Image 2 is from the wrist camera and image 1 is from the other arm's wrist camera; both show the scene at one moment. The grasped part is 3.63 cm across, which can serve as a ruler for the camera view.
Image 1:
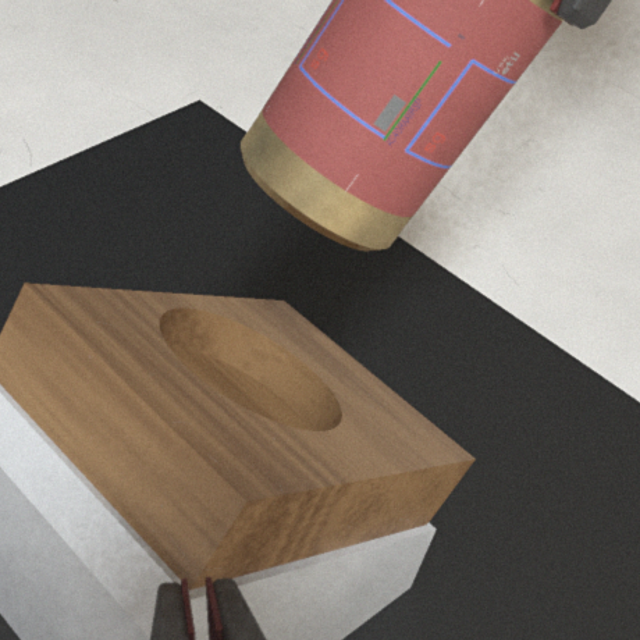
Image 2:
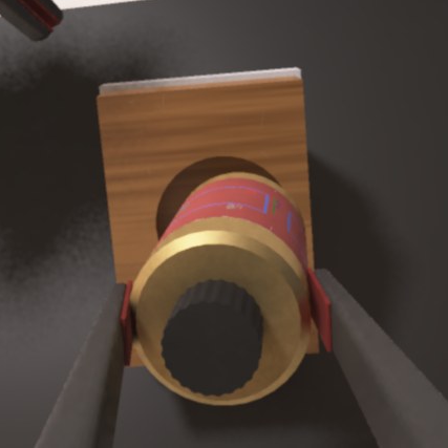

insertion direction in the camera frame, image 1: [-0.45, 0.79, 0.42]
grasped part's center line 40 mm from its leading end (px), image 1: (436, 22)
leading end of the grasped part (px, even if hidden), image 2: (240, 234)
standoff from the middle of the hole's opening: 0.038 m
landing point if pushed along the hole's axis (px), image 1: (221, 355)

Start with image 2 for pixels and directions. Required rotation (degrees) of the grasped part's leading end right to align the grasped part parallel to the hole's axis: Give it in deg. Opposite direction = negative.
-6.4

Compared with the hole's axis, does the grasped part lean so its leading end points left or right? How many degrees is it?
right, 6.4°
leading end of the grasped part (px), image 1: (311, 200)
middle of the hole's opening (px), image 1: (251, 366)
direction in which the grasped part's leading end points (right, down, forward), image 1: [-0.51, 0.71, 0.48]
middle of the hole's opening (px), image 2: (223, 223)
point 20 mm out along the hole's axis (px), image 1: (297, 290)
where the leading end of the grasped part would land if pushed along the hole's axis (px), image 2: (235, 203)
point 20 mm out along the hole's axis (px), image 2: (225, 240)

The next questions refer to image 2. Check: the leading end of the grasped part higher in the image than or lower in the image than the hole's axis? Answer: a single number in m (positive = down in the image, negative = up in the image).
-0.007

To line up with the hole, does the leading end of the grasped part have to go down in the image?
yes

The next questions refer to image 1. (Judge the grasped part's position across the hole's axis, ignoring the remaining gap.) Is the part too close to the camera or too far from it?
Too close

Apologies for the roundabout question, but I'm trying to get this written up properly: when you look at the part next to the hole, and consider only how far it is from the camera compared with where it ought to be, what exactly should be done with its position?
Move it farther from the camera

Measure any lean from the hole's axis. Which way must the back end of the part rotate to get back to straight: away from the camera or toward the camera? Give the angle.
Away from the camera, 3.9°

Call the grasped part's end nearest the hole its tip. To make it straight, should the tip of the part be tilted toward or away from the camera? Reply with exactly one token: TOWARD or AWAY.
TOWARD
